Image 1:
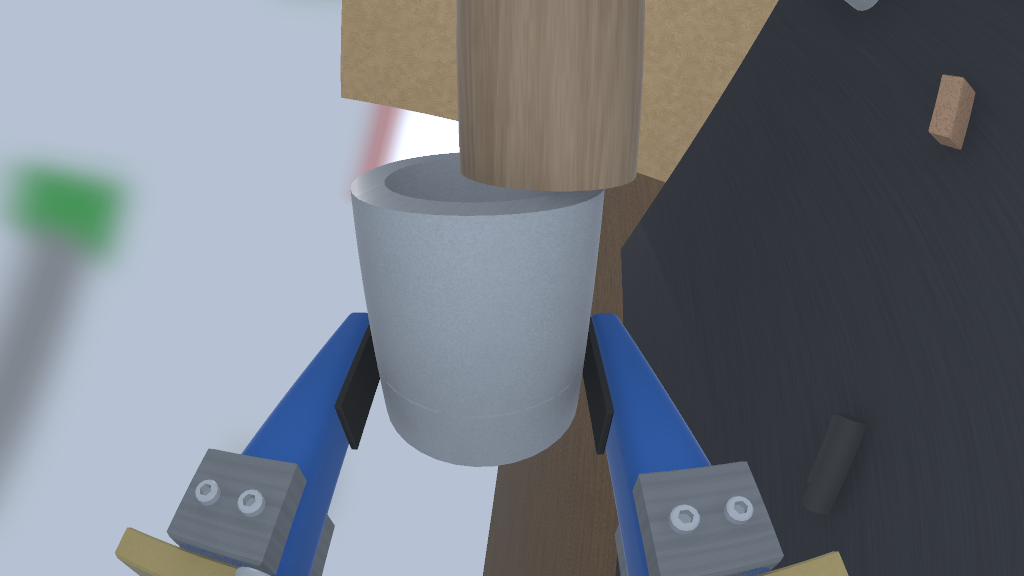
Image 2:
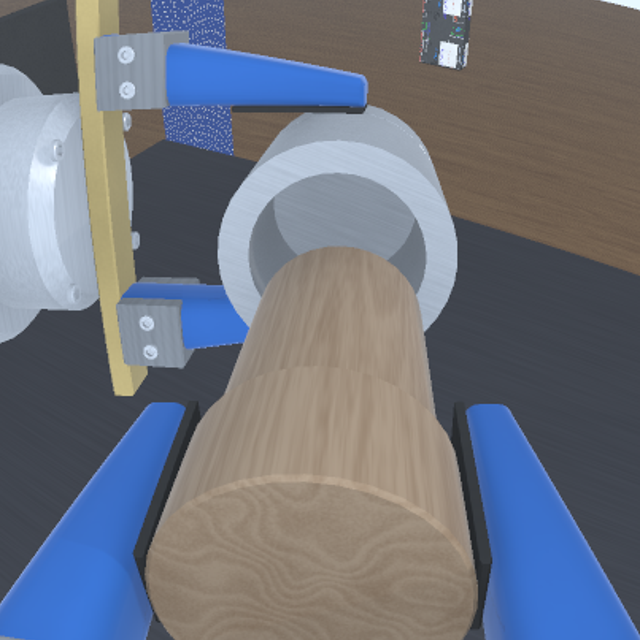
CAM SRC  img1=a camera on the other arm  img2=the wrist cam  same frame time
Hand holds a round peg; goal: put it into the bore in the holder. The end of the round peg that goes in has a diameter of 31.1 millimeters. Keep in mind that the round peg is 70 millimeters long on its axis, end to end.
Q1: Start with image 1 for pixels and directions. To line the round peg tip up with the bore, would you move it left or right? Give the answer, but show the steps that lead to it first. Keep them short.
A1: Tip at (548, 167), bore at (477, 175)
Gap along the axis ≈ 1.5 mm
Pushed straight in, it lands at (548, 175)
Its miss has a component of 70.4 px right
Scale that way ≈ 5.66 px/mm
Offset = 70.4 / 5.66 = 12.4 mm
Answer: Left
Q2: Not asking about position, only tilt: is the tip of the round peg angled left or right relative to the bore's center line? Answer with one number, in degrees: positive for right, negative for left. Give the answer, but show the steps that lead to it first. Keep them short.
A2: Tip at (548, 167)
20 mm back along its center line: (550, 54)
If it were straight, that would be at (552, 54)
The difference has a component of 2.9 px left
At about 5.97 px/mm, that's 2.9 / 5.97 = 0.5 mm
Its tail end leans asin(0.5 / 20) = 1° that way, so its tip points right
Answer: 1
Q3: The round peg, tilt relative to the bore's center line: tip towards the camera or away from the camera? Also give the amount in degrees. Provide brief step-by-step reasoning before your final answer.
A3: If it were straight, the round peg would be seen about 78° from end-on
It's seen about 77° from end-on
Its tail end leans 78 - 77 = 1° towards the camera, so its tip points away from the camera
Answer: 1° away
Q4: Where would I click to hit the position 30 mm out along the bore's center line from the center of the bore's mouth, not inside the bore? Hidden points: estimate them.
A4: (478, 4)
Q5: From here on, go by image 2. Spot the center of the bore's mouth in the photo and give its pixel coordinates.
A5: (336, 259)
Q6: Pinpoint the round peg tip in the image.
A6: (339, 324)
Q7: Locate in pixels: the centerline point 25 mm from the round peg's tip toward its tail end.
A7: (331, 390)
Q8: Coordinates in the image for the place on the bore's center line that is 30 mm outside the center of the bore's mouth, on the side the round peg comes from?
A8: (326, 333)
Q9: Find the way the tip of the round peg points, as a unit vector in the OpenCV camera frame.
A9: [-0.01, -0.45, 0.89]
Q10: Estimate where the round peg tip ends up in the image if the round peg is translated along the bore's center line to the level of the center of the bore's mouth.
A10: (339, 320)
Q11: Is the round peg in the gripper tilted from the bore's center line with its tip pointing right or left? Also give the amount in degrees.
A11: 0°
